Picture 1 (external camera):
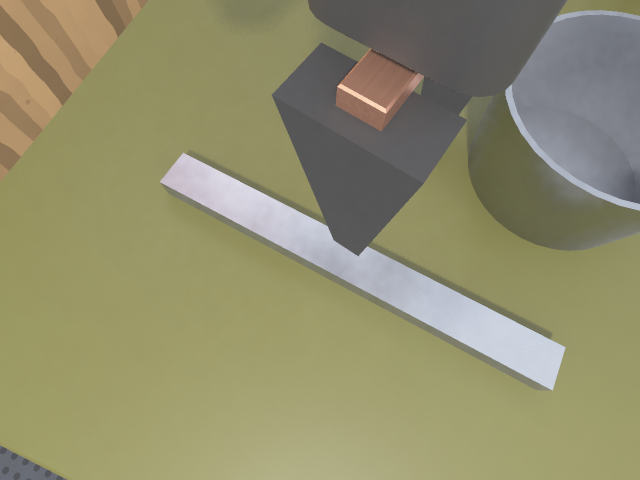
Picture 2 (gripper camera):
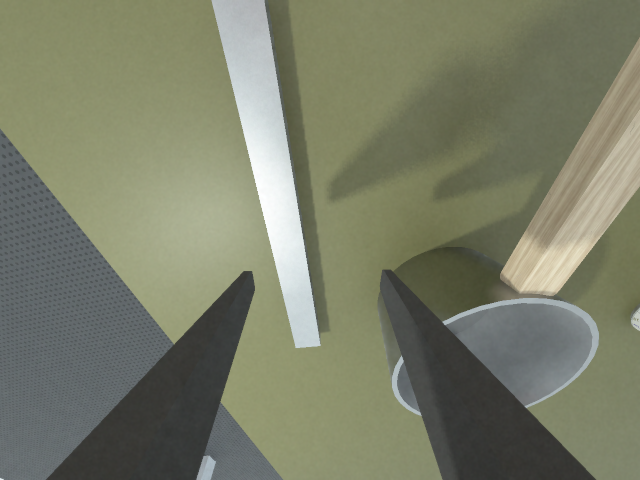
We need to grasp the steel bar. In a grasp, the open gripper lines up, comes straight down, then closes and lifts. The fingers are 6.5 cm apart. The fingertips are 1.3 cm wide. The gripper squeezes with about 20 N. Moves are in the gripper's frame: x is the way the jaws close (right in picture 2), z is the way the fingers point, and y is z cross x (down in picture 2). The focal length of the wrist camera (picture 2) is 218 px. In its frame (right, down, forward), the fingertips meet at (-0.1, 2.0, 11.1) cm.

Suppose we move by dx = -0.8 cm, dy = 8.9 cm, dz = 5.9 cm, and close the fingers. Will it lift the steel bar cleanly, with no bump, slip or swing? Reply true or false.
false
